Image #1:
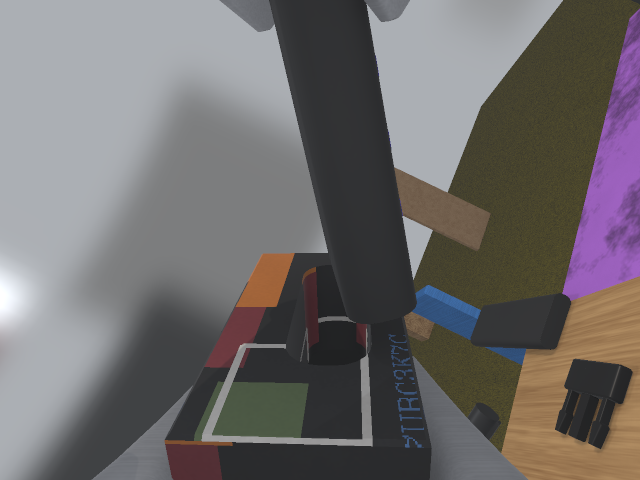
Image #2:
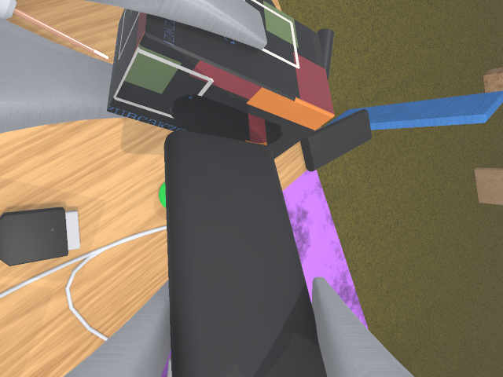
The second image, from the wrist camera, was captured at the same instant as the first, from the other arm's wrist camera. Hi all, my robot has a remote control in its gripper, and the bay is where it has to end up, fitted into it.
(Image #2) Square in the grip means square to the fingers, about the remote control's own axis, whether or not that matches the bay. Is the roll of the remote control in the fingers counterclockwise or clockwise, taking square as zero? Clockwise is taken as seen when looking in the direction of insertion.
clockwise
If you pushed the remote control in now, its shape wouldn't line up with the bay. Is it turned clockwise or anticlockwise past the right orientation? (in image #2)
It's turned anticlockwise past it.
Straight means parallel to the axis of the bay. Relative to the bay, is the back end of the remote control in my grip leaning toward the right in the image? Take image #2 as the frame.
Yes
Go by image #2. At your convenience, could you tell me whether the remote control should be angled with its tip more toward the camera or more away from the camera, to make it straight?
Toward
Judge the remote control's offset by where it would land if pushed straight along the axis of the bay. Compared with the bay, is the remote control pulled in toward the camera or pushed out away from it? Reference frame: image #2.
Pushed out
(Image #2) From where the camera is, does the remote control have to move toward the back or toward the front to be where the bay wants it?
front
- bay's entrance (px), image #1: [332, 304]
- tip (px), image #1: [365, 274]
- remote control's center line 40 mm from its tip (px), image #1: [326, 84]
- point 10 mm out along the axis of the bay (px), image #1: [331, 263]
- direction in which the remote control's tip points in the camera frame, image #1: [0.22, 0.92, 0.32]
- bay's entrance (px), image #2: [230, 123]
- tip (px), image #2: [220, 149]
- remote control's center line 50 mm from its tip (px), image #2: [240, 276]
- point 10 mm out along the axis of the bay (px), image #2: [231, 146]
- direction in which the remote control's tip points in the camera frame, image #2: [-0.16, -0.82, 0.55]
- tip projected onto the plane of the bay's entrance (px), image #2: [220, 133]
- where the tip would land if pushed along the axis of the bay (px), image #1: [365, 304]
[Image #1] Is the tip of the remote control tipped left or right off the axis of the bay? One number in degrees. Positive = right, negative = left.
+11
